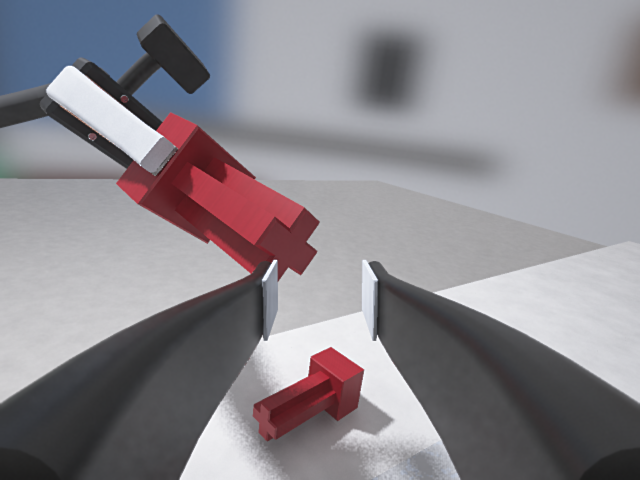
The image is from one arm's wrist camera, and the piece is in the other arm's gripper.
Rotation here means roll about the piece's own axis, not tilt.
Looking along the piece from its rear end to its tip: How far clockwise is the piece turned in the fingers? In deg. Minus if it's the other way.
+1.6
